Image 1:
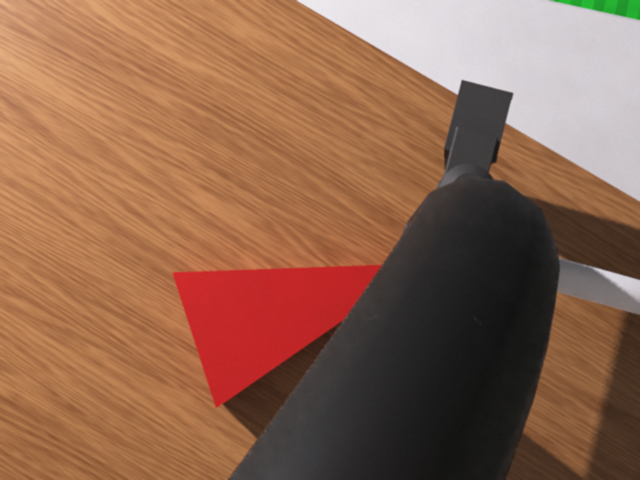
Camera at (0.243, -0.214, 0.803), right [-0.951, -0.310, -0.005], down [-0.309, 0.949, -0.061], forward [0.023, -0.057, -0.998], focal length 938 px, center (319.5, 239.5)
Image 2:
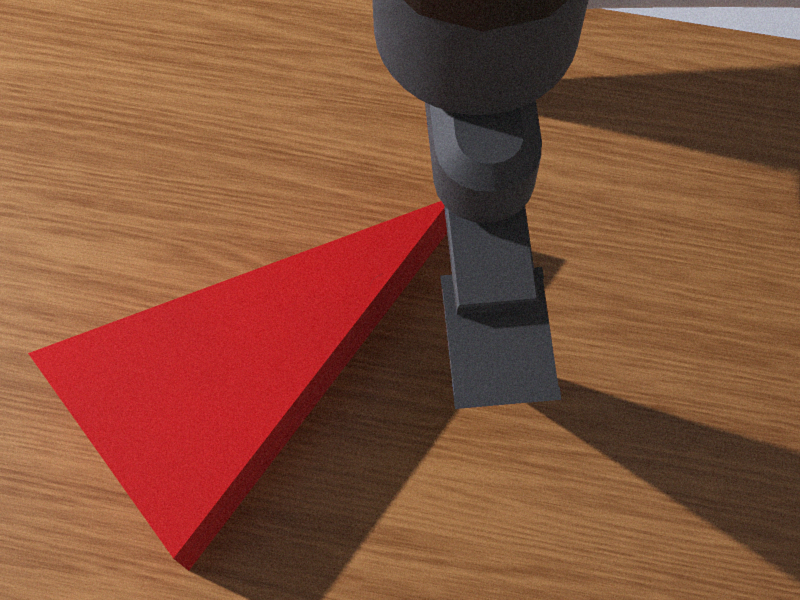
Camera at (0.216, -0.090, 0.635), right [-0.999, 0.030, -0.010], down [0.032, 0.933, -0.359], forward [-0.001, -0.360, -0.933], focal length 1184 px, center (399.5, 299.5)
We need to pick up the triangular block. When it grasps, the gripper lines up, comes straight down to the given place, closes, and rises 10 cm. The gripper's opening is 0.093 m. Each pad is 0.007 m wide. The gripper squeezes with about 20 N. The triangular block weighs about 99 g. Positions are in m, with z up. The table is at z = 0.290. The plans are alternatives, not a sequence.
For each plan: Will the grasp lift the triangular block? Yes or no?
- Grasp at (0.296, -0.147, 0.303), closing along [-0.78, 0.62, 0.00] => No
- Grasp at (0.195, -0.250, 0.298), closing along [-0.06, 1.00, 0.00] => No
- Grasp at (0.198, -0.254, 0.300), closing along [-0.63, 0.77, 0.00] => No
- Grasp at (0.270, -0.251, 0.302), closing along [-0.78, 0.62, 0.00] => No
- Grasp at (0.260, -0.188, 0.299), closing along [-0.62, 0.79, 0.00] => Yes
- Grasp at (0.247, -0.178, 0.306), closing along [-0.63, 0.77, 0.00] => No
